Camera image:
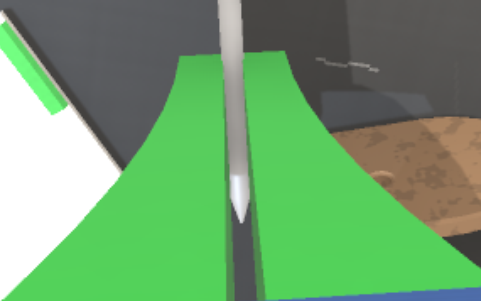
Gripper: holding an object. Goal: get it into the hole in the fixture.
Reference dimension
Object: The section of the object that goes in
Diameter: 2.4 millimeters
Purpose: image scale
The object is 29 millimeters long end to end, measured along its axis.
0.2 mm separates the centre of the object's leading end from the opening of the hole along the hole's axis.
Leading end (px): (241, 222)
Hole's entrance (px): (380, 179)
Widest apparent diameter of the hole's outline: 23 px
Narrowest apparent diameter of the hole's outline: 12 px
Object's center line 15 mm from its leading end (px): (234, 101)
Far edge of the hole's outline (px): (378, 173)
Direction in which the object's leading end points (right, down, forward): [0.03, 0.91, 0.42]
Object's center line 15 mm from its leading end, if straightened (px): (220, 109)
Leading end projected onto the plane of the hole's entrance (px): (241, 223)
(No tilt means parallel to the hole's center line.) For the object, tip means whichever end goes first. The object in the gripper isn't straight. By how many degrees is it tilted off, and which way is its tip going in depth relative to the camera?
6°, tip toward the camera
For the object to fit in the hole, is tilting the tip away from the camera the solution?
Yes
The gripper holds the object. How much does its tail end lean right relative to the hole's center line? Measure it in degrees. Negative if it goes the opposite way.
6
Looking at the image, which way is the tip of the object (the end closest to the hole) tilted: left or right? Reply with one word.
left
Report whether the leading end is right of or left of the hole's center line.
Left
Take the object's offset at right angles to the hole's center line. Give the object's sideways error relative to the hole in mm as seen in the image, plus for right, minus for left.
-17 mm
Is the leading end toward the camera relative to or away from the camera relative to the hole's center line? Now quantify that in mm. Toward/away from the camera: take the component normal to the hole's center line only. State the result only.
5 mm toward
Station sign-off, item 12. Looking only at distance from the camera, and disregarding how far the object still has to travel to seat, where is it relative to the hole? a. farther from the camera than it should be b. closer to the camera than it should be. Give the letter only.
b
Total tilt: 9 degrees
